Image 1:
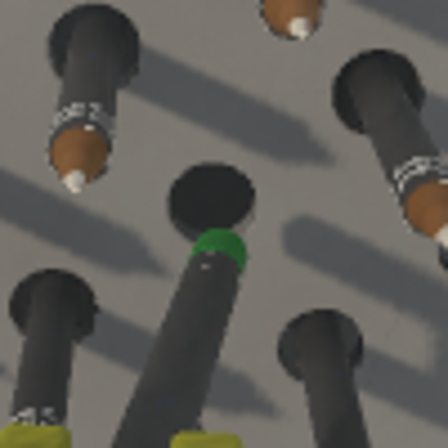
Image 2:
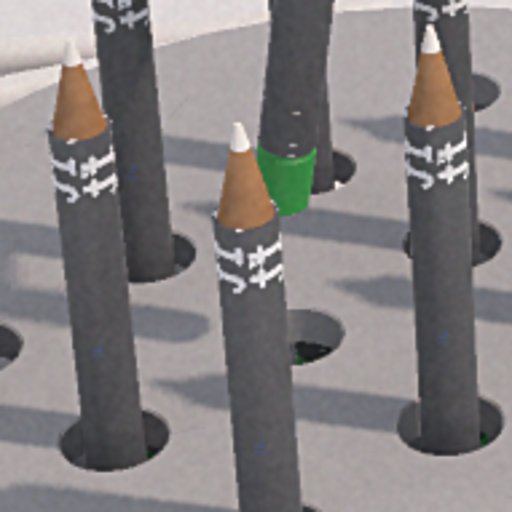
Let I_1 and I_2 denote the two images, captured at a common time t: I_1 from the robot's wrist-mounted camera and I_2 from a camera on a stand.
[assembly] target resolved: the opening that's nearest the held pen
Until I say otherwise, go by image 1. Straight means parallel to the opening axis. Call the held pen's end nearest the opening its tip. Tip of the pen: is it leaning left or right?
Right.

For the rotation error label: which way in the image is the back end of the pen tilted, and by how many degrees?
Left, 8°

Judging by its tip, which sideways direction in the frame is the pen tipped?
Right

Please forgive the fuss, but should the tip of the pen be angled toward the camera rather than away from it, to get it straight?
Yes

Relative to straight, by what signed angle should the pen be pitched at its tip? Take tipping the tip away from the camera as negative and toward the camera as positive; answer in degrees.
+5°

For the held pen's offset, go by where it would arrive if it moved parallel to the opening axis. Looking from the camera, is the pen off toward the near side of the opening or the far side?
Near side

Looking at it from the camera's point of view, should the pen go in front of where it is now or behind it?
behind
